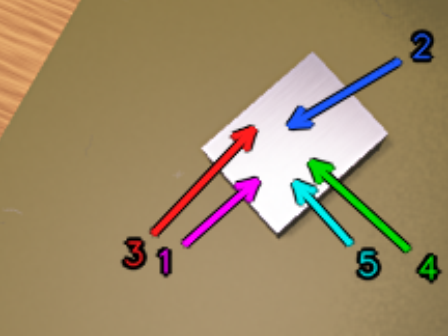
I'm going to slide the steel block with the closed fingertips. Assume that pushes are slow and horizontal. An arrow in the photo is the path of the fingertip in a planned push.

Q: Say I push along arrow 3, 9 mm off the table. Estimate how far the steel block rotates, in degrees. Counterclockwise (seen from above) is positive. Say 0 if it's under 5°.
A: -40
